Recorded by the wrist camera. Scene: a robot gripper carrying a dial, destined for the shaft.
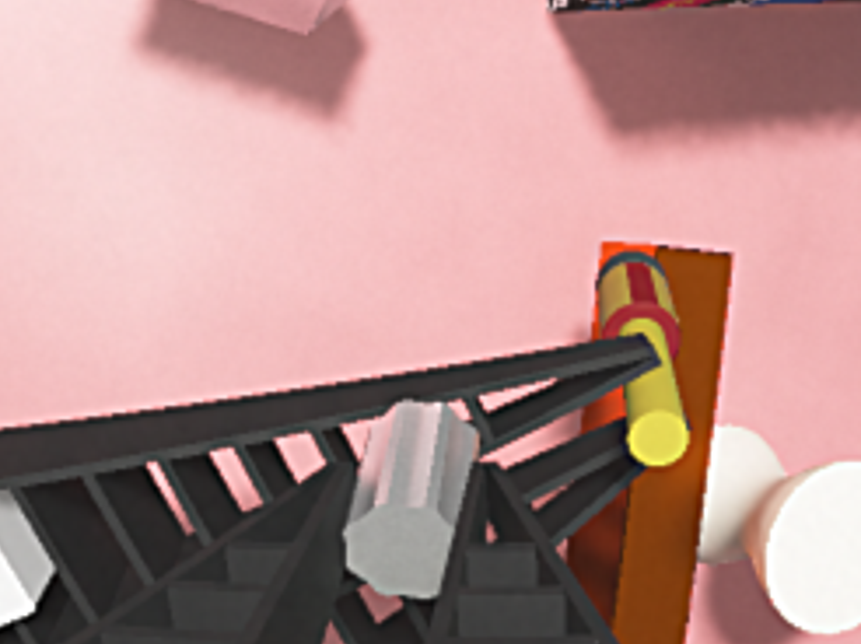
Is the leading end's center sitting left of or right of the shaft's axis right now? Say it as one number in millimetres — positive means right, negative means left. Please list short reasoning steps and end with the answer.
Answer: Leading end at (424, 445), shaft at (658, 438)
Gap along the axis ≈ 2.3 mm
Pushed straight on, it lands at (426, 439)
Its miss has a component of 232.7 px left
Scale that way ≈ 6.97 px/mm
Offset = 232.7 / 6.97 = 33.4 mm
=> -33.4
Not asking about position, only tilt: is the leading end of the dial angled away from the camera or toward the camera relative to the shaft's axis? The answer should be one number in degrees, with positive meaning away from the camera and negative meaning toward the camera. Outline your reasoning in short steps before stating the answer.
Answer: If it were straight, the dial would be seen about 25° from end-on
It's seen about 36° from end-on
Its rear end leans 36 - 25 = 11° away from the camera, so its leading end points toward the camera
=> -11
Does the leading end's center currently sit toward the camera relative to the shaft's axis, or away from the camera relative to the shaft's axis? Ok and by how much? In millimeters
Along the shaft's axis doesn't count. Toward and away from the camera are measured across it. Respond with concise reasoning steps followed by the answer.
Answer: Leading end at (424, 445), shaft at (658, 438)
Gap along the axis ≈ 2.3 mm
Pushed straight on, it lands at (426, 439)
Its miss has a component of 13.0 px away from the camera
Scale that way ≈ 6.34 px/mm
Offset = 13.0 / 6.34 = 2.1 mm
=> Away, 2.1 mm
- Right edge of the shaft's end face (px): (687, 439)
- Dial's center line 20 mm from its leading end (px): (408, 534)
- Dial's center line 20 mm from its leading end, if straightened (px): (406, 507)
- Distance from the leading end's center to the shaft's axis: 33.5 mm
